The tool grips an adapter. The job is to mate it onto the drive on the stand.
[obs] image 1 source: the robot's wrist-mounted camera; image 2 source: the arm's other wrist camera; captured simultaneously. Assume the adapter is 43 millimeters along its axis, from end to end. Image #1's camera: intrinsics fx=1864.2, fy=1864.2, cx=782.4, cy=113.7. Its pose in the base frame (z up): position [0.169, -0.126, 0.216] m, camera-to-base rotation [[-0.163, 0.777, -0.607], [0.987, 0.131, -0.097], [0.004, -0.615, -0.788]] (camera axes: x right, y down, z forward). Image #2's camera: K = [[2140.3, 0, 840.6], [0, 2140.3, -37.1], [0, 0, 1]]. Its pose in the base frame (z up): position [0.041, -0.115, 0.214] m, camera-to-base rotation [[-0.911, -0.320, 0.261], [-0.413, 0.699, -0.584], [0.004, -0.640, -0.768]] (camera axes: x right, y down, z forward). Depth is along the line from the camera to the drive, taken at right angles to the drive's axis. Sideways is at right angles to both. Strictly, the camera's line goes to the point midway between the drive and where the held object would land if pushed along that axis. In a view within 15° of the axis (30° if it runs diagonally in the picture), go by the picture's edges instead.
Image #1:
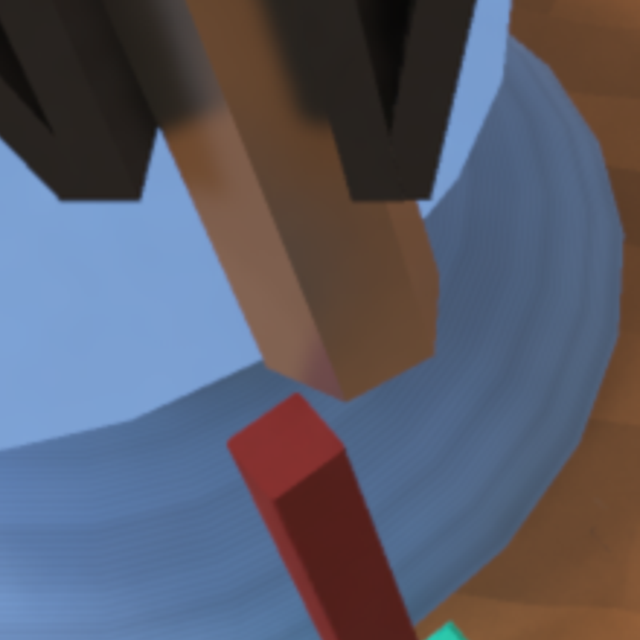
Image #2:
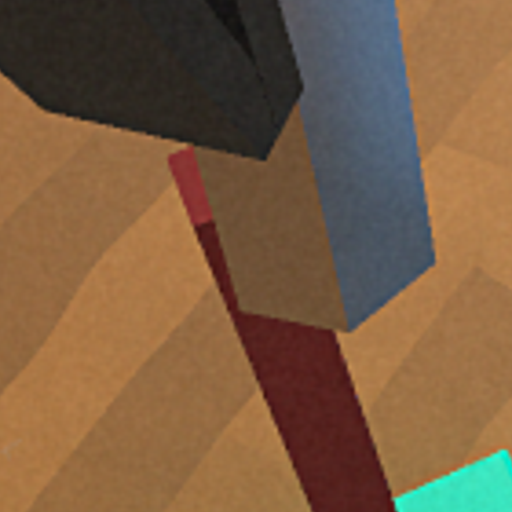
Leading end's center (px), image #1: x=355, y=323
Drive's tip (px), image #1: x=285, y=444
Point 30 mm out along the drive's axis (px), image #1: x=181, y=206
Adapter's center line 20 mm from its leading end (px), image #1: x=293, y=155
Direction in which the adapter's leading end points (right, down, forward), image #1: [0.03, 0.65, 0.76]
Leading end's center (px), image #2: x=330, y=244
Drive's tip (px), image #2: x=225, y=173
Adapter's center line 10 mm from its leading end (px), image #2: x=309, y=152
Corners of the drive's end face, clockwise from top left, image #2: x=165, y=156, x=256, y=121, x=286, y=190, x=192, y=227
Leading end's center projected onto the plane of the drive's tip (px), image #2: x=333, y=254
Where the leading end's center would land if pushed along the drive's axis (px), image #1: x=358, y=331
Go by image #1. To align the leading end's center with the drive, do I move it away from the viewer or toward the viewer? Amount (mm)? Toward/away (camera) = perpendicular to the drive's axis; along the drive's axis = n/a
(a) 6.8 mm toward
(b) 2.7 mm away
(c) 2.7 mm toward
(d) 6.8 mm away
a
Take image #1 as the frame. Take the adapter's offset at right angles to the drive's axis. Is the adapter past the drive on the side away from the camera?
Yes
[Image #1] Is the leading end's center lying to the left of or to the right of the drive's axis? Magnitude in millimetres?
Right, 7.7 mm
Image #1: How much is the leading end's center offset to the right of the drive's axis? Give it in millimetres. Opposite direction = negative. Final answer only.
7.7
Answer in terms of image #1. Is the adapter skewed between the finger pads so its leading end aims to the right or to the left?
Right
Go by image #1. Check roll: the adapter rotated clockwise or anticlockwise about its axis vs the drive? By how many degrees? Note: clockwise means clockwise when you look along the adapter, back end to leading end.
Anticlockwise, 21 deg
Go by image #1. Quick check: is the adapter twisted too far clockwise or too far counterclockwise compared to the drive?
counterclockwise
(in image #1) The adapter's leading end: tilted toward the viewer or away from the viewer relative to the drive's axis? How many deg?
Toward, 3 deg
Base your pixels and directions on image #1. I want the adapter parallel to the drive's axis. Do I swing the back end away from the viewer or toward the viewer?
Toward
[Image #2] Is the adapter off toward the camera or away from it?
toward
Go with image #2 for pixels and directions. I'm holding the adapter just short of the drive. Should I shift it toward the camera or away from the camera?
I should shift it away from the camera.
